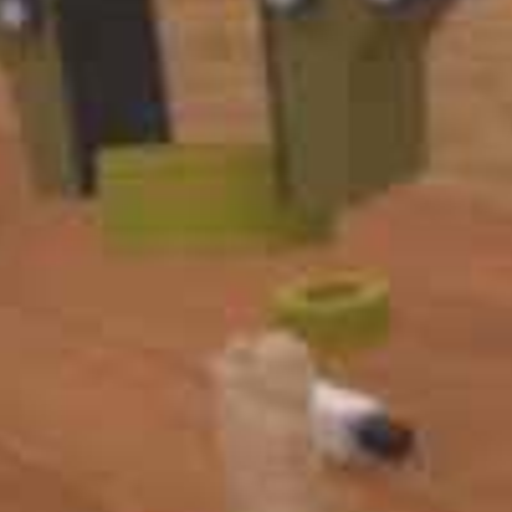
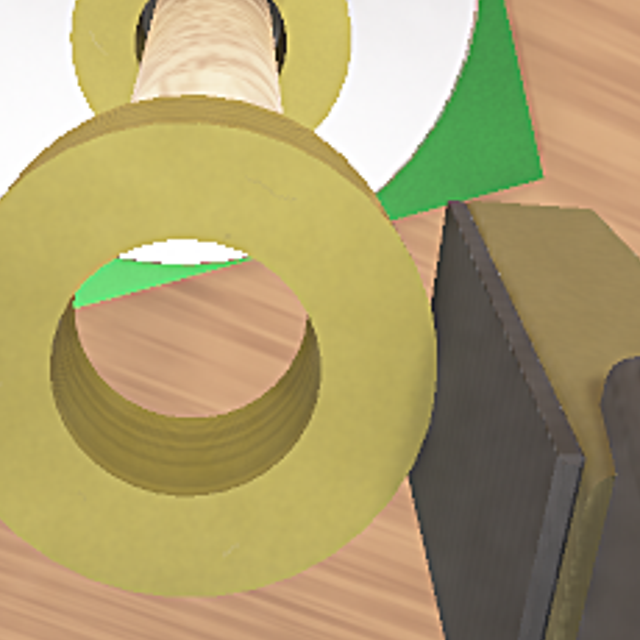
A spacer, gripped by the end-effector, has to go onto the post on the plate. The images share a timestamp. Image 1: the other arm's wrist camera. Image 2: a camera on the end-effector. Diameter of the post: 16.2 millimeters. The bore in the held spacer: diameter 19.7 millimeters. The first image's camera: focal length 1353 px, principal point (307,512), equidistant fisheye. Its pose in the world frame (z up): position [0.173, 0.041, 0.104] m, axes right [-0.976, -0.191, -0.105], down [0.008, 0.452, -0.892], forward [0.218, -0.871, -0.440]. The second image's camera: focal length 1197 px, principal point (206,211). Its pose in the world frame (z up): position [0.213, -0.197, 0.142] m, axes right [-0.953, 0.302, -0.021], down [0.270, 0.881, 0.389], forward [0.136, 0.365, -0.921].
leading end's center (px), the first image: (218,241)
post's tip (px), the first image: (258,344)
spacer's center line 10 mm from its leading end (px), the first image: (216,176)
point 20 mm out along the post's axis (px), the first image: (243,225)
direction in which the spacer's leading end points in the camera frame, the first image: [0.02, 0.95, 0.31]
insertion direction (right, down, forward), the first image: [0.11, 0.89, 0.44]
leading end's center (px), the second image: (190,309)
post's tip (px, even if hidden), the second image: (203,157)
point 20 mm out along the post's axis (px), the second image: (197,242)
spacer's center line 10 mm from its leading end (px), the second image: (187,350)
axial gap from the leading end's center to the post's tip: 1.9 cm
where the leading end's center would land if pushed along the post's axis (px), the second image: (197,218)
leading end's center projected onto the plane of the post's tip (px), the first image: (234,358)
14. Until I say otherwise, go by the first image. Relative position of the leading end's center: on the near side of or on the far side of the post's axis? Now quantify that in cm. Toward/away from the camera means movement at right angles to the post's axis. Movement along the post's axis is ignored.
0.5 cm to the near side
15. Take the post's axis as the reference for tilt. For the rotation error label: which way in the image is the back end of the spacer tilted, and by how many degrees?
Right, 5.5°
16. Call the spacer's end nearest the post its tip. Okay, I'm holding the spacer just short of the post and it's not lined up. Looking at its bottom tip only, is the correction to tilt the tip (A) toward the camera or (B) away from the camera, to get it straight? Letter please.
B
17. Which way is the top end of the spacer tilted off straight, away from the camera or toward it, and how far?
Away from the camera, 7.8 degrees
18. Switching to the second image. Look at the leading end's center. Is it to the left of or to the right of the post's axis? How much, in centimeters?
0.0 cm
